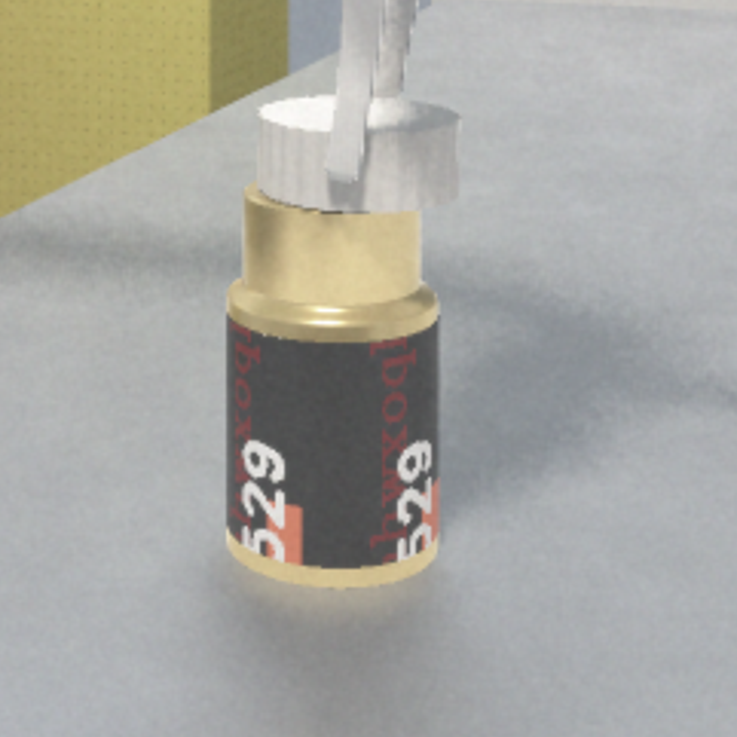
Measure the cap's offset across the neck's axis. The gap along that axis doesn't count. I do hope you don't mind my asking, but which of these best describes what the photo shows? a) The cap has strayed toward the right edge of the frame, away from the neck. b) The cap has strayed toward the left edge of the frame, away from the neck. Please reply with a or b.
a
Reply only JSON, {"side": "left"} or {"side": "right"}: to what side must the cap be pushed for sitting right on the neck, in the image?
{"side": "left"}
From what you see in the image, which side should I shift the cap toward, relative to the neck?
The left
